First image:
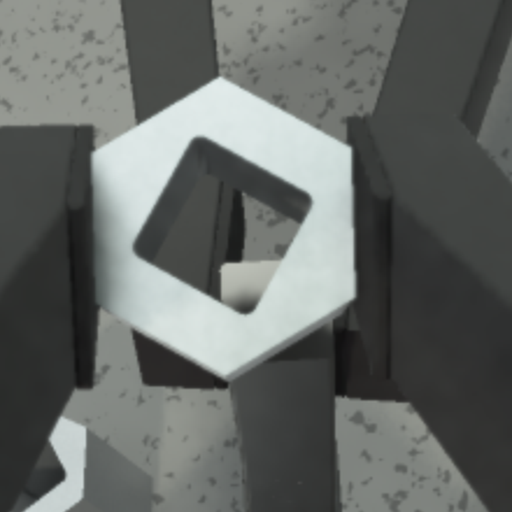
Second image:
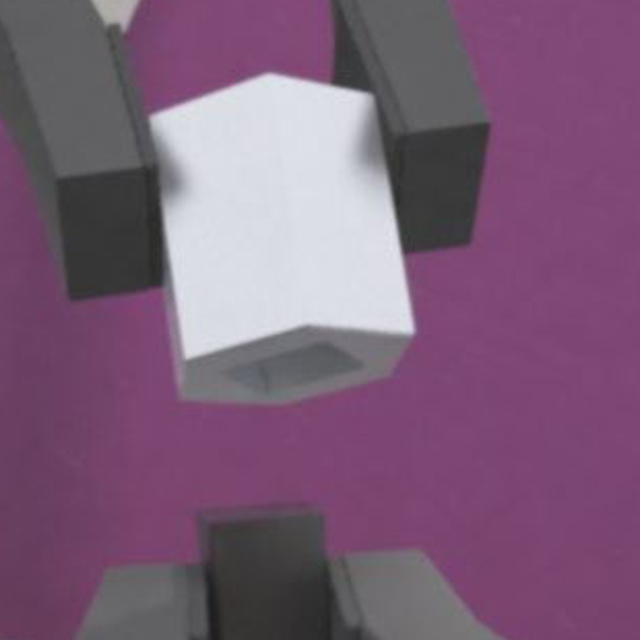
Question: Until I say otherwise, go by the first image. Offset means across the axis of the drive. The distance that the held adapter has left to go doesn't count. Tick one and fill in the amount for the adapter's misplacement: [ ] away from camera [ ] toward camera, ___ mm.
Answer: Away from camera, 1.0 mm
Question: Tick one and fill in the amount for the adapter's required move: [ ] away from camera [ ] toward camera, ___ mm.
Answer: Toward camera, 1.0 mm
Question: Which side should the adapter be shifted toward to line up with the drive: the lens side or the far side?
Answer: the lens side
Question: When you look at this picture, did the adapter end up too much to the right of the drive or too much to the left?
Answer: left
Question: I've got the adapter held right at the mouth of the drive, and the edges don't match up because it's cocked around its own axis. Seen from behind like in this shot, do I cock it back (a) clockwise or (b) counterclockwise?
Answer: b
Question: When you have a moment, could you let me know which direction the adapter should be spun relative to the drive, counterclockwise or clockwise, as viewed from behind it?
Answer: Counterclockwise
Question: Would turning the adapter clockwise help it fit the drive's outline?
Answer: No.
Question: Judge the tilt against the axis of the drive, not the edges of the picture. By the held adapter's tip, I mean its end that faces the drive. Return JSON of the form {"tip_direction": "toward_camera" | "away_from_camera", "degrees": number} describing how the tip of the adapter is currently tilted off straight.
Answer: {"tip_direction": "away_from_camera", "degrees": 20}
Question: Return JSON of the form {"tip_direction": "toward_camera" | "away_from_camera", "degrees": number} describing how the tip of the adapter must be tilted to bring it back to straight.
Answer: {"tip_direction": "toward_camera", "degrees": 20}
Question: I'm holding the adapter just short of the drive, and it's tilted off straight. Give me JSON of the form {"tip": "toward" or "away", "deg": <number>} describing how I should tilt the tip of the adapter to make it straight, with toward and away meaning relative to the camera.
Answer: {"tip": "toward", "deg": 20}
